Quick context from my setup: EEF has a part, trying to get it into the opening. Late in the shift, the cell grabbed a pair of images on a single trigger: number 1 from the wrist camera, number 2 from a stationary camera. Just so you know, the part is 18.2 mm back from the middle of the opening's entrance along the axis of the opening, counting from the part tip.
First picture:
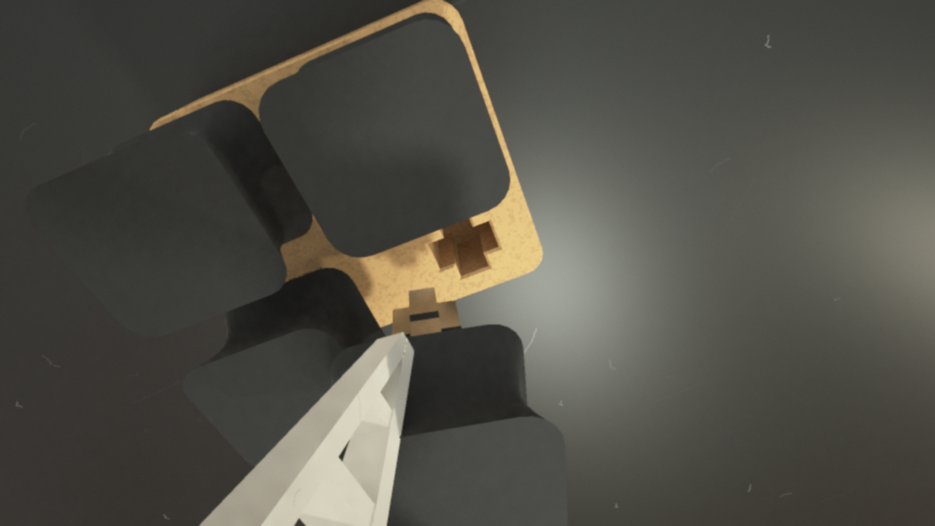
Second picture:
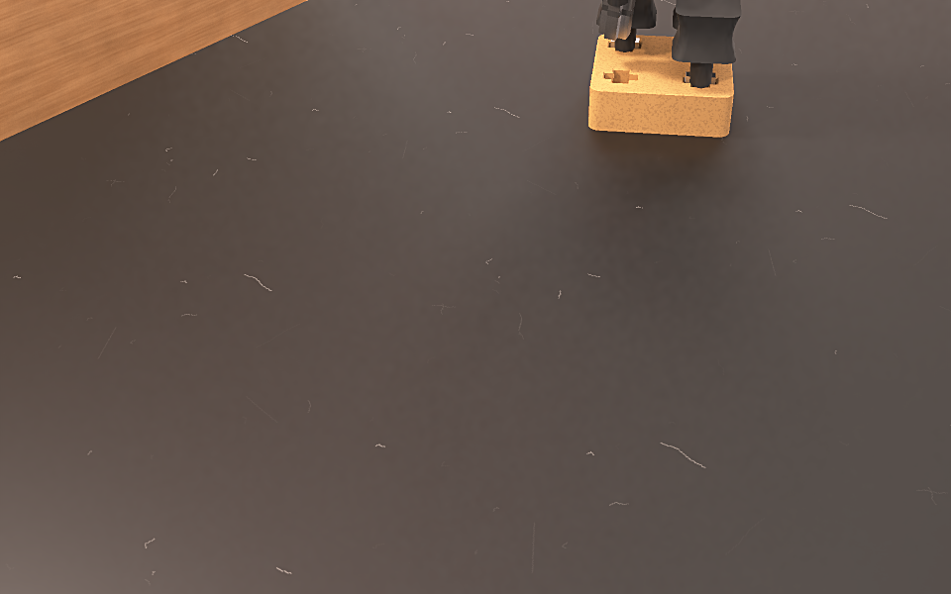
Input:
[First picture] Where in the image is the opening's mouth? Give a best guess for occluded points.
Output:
[463, 246]
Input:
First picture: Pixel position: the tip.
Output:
[425, 315]
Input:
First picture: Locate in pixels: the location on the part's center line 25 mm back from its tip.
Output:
[431, 370]
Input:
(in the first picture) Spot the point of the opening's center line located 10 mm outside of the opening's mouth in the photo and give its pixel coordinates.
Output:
[466, 263]
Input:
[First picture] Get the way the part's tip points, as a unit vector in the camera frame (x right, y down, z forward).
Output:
[-0.13, -0.37, 0.92]
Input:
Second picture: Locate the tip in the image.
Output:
[614, 34]
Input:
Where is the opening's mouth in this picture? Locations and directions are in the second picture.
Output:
[621, 75]
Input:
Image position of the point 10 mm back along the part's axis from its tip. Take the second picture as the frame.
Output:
[616, 17]
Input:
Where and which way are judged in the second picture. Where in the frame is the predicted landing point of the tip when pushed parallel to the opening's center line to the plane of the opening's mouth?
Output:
[612, 65]
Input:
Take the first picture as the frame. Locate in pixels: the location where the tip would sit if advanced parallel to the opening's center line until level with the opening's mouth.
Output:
[425, 279]
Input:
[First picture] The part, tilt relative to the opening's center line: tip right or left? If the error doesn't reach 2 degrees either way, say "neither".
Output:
left
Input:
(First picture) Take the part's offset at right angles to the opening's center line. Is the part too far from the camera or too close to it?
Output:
Too far from the camera, by 10 mm.
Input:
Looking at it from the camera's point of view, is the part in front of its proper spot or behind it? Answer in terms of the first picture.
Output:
behind
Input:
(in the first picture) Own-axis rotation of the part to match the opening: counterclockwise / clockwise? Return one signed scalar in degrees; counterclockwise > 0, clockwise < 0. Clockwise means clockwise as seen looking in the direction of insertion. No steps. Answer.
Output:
15.7
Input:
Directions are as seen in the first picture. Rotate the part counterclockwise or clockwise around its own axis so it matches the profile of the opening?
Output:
counterclockwise
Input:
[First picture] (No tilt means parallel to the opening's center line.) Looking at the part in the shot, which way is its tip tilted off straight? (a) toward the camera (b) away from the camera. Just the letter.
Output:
b
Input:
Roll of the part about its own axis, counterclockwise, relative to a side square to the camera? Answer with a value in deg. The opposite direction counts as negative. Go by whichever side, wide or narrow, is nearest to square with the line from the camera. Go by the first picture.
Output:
2.3
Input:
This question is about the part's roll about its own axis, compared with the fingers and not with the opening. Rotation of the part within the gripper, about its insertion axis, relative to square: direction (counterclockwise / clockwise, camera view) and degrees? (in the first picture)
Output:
clockwise, 15.9°
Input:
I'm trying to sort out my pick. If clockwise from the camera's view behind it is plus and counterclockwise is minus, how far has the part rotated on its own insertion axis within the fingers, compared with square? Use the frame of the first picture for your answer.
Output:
15.9°
